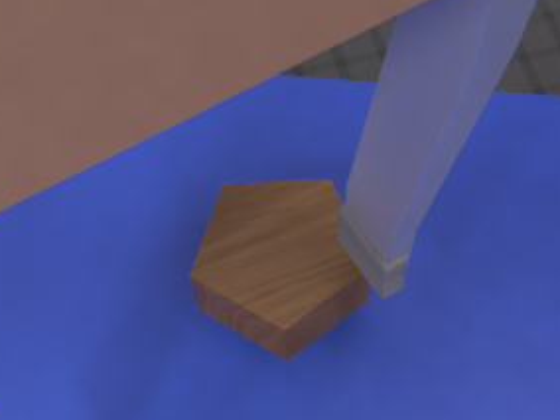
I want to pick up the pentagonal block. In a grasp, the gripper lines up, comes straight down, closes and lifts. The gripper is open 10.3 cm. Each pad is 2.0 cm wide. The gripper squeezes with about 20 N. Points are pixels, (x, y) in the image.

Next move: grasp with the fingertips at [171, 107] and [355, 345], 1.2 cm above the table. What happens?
It's held firmly, and lifts cleanly.
